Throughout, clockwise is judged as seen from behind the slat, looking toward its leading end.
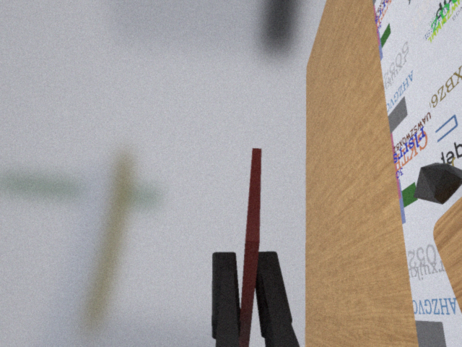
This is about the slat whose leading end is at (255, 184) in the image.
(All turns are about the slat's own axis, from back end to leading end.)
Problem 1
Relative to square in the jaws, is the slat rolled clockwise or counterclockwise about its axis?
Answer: counterclockwise
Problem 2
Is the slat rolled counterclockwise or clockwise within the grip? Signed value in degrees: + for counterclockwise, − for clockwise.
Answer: 8
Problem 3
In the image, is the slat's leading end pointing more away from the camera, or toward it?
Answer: toward
